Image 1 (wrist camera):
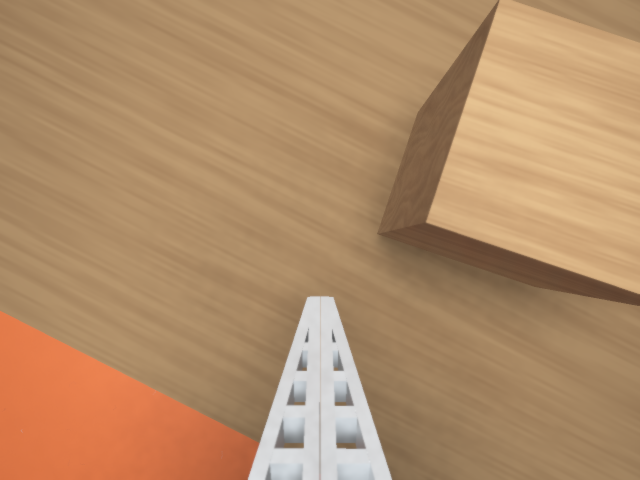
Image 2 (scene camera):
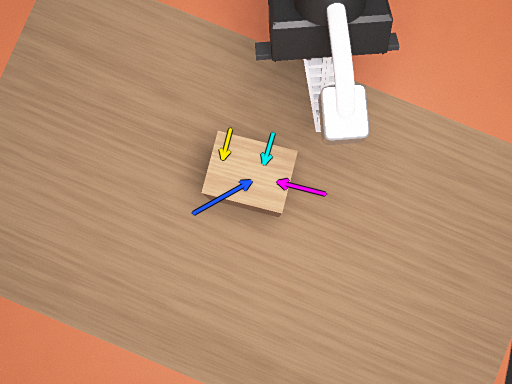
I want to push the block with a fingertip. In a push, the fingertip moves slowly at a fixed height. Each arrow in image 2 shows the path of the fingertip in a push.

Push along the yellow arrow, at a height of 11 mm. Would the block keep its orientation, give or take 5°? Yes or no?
No
